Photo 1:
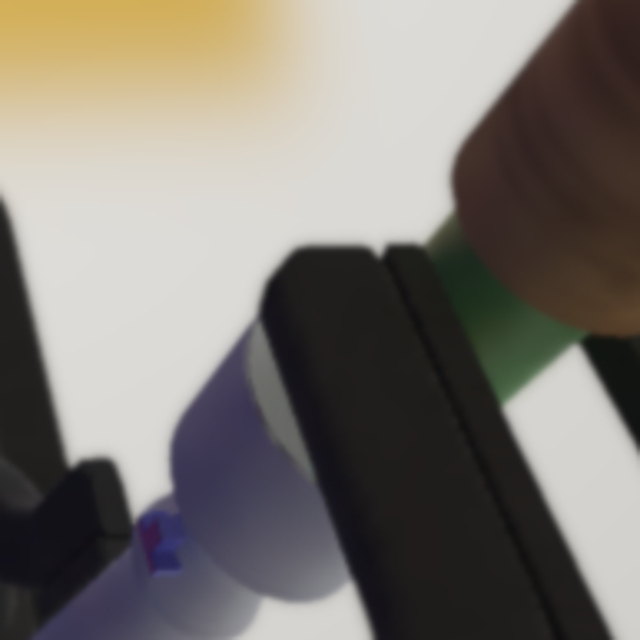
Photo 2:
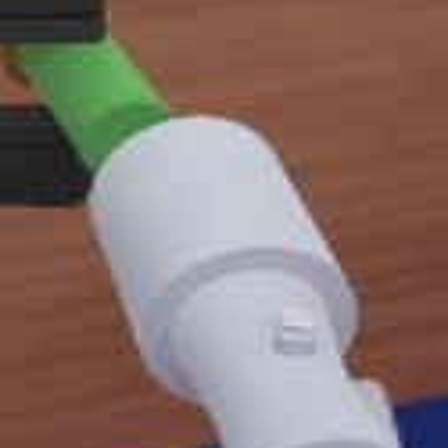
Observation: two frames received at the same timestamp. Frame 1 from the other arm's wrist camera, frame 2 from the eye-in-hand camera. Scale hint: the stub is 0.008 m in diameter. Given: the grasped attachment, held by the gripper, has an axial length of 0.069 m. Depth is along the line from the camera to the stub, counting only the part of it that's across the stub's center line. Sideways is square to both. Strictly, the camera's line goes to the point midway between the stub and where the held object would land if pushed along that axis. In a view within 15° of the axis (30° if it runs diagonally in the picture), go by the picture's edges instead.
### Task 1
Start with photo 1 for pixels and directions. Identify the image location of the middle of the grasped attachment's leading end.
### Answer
[354, 393]
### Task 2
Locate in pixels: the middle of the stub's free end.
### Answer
[409, 380]
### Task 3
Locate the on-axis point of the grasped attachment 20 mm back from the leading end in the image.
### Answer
[249, 508]
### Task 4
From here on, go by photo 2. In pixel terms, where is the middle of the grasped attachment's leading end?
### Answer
[183, 192]
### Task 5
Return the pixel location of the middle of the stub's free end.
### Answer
[131, 145]
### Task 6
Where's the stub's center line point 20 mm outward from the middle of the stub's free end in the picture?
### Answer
[224, 275]
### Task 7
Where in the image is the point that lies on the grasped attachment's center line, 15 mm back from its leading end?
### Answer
[241, 316]
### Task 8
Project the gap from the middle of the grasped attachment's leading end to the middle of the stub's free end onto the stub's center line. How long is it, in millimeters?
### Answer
7 mm
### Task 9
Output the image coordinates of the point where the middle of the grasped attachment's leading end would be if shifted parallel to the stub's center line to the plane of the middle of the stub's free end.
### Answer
[151, 148]
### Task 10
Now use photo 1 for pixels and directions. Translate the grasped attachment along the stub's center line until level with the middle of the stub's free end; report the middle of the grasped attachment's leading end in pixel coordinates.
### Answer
[392, 352]
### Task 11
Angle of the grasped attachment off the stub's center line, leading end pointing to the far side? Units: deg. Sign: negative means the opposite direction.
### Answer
7
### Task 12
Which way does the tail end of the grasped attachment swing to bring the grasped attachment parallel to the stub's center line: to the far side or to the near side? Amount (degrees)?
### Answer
7° to the far side
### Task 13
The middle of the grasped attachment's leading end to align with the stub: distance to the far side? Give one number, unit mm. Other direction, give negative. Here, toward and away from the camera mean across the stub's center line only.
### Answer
-1
